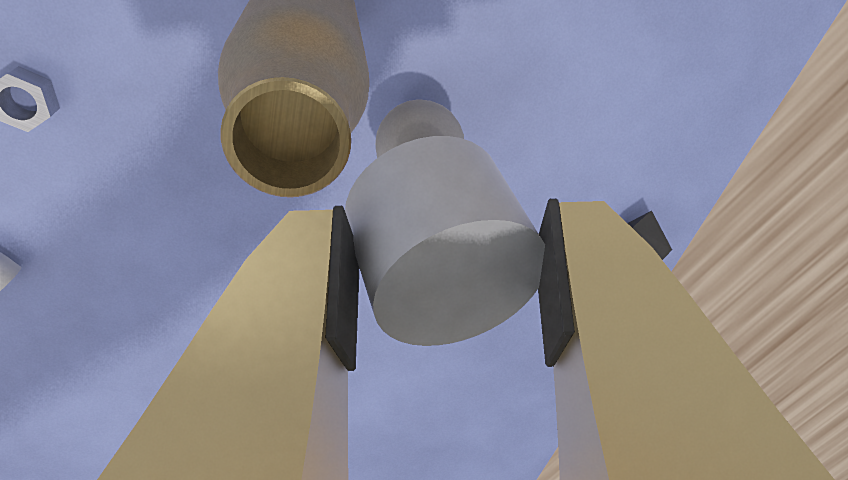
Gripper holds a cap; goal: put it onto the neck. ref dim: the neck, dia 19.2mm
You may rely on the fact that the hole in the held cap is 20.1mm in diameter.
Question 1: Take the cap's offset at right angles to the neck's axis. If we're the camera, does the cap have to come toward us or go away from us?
toward us

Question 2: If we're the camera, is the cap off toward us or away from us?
away from us
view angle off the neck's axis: 23°
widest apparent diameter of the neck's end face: 132 px
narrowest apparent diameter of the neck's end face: 119 px
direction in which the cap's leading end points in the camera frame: [-0.29, -0.69, 0.66]
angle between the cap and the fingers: 24°
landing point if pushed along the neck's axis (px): (415, 173)
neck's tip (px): (286, 141)
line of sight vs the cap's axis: 45°
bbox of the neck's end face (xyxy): [220, 78, 351, 198]

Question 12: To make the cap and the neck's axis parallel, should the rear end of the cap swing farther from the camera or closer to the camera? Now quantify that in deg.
14° closer

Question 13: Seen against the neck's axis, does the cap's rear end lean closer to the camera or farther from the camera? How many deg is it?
14° farther
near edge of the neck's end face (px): (277, 78)
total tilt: 17°
